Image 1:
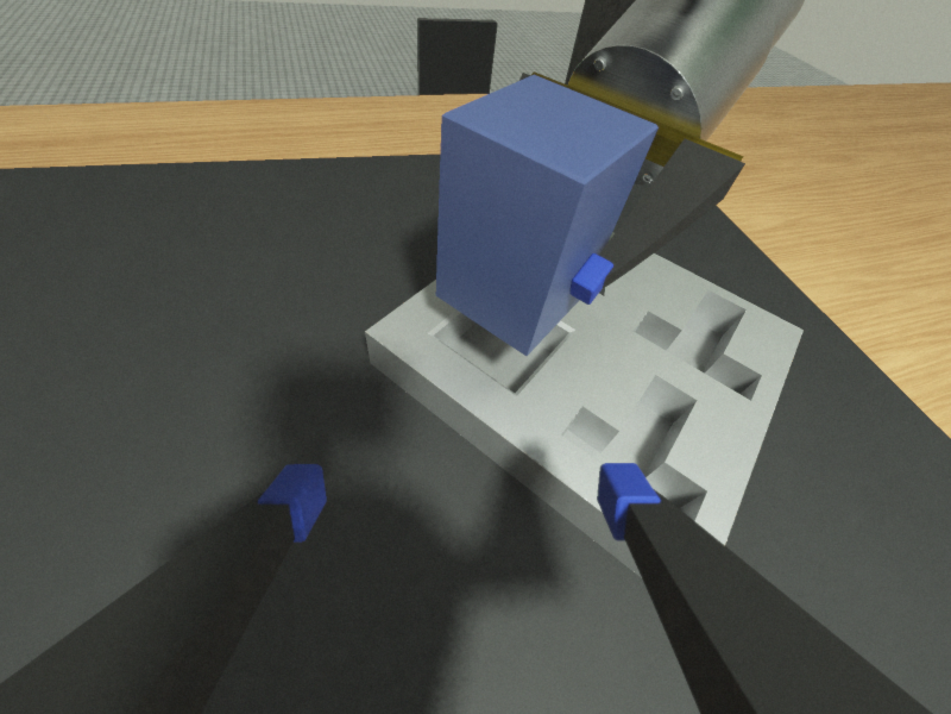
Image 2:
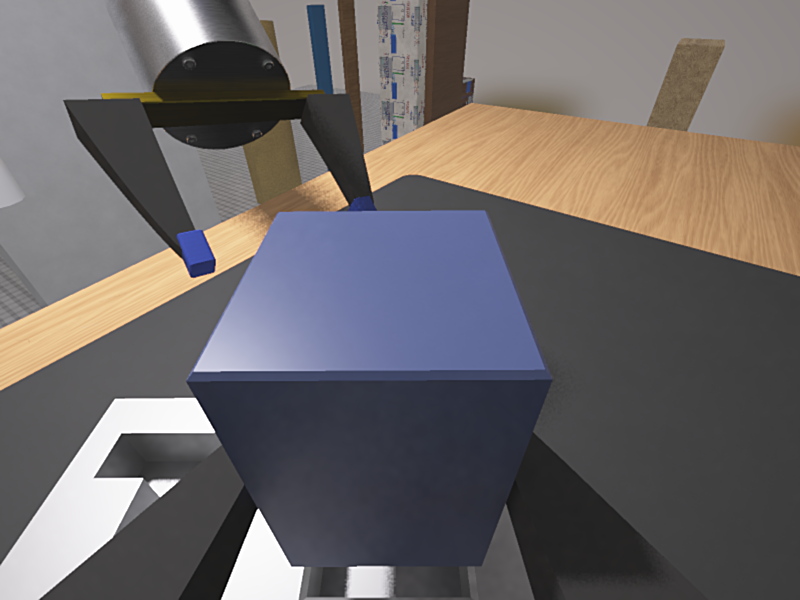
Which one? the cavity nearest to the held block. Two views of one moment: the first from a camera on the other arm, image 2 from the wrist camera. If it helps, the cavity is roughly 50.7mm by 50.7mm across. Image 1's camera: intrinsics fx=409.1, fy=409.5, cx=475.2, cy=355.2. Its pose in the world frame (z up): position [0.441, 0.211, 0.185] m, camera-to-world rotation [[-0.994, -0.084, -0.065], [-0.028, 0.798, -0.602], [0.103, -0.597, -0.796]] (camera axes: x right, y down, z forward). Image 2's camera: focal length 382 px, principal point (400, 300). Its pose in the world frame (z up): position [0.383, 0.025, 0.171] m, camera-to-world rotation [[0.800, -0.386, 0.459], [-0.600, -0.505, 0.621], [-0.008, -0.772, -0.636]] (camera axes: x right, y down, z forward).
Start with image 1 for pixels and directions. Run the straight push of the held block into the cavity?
Yes. It's lined up and straight, so slide it straight in.
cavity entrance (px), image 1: (503, 331)
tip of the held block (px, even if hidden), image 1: (512, 296)
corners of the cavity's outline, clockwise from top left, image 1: (433, 332), (494, 282), (570, 330), (515, 391)
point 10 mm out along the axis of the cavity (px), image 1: (507, 318)
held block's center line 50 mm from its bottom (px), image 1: (535, 199)
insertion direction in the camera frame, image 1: [-0.10, 0.60, 0.80]
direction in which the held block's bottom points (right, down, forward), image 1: [-0.10, 0.59, 0.80]
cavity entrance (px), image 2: (390, 507)
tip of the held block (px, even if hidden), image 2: (388, 474)
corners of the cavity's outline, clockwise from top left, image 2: (329, 442), (453, 442), (471, 595), (305, 595)
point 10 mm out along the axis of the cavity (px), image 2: (389, 495)
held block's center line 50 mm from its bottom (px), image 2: (382, 369)
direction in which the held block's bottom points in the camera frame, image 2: [0.01, 0.77, 0.63]
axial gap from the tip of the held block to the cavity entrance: 25.0 mm
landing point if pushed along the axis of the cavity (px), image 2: (390, 508)
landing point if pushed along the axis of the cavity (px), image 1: (503, 331)
